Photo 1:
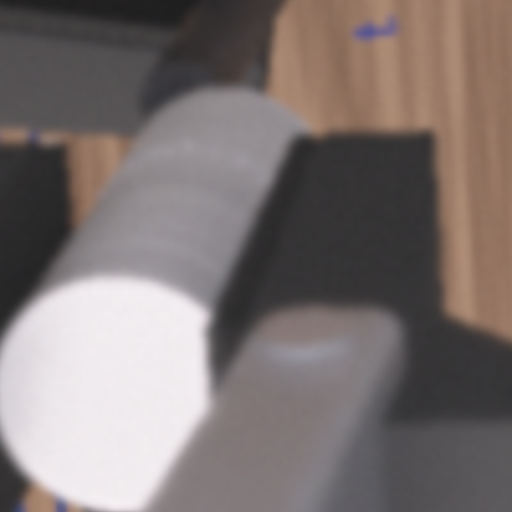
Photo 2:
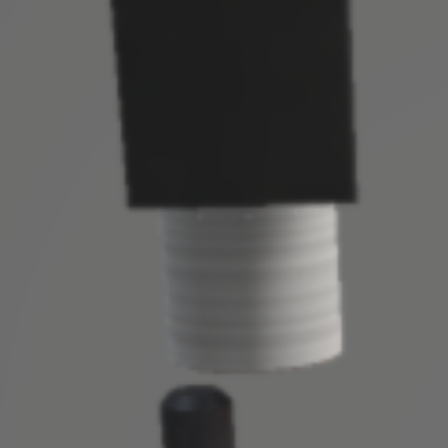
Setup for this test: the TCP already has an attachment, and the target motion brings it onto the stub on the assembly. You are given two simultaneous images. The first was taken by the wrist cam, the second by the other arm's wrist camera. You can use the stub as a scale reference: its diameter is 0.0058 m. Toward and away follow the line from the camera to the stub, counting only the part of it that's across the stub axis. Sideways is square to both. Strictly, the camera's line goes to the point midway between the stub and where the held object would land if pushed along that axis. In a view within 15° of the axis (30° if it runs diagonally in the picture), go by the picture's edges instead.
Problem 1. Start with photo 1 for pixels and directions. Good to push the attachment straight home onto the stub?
No. Move the attachment 5.7 mm left and 2.5 mm closer to the camera. Then push it straight on.
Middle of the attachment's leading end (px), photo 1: (230, 184)
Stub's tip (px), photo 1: (178, 106)
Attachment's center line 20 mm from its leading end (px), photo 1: (171, 298)
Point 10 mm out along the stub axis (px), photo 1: (147, 154)
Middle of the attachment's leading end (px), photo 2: (257, 355)
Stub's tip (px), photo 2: (194, 390)
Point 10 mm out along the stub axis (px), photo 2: (185, 265)
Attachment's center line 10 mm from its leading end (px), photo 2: (249, 233)
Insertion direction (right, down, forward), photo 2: [0.01, 0.96, 0.29]
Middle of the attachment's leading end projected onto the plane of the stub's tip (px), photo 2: (259, 377)
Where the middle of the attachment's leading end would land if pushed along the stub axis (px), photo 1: (234, 175)
